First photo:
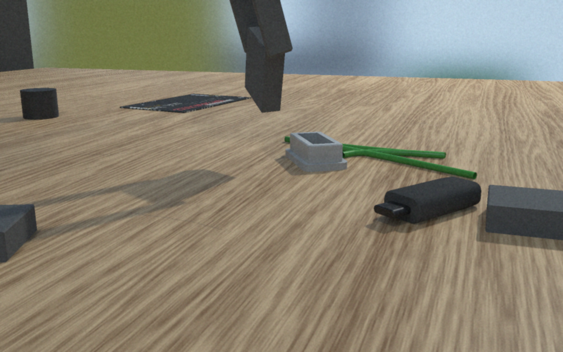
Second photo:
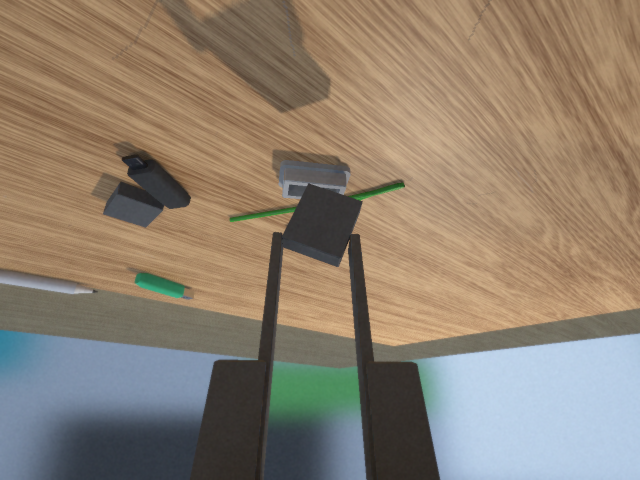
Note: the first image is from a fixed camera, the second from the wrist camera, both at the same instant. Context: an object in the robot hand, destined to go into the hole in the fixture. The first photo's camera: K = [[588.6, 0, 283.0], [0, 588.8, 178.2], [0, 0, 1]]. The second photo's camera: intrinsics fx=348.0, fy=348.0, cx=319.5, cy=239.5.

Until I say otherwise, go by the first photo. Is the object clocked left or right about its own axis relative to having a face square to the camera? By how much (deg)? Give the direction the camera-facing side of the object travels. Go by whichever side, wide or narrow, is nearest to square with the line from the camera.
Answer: right, 20°
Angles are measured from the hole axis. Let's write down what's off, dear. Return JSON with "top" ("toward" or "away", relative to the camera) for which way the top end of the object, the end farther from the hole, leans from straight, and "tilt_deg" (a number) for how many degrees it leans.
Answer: {"top": "toward", "tilt_deg": 20}
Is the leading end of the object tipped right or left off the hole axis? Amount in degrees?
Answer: left, 5°
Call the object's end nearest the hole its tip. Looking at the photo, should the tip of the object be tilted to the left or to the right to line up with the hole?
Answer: To the right.
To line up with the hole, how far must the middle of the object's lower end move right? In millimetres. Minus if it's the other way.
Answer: +22
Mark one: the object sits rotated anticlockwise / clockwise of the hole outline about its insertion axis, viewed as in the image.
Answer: anticlockwise
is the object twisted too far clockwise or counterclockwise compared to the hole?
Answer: counterclockwise
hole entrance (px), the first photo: [315, 138]
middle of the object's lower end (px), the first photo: [261, 99]
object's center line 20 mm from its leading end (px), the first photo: [264, 53]
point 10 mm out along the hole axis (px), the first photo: [315, 113]
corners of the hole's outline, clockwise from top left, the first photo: [296, 133], [317, 132], [335, 143], [313, 144]
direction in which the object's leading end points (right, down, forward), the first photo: [-0.08, 0.82, 0.57]
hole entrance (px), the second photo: [313, 192]
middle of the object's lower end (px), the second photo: [334, 197]
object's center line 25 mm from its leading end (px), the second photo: [311, 249]
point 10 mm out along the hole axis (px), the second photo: [313, 210]
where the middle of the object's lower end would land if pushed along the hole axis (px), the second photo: [334, 165]
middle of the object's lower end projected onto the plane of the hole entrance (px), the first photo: [262, 138]
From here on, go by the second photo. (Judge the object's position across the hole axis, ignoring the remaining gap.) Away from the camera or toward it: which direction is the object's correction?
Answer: Away from the camera.
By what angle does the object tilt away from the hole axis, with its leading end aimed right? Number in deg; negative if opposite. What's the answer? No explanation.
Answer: +20
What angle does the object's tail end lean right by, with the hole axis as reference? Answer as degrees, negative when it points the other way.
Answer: -20
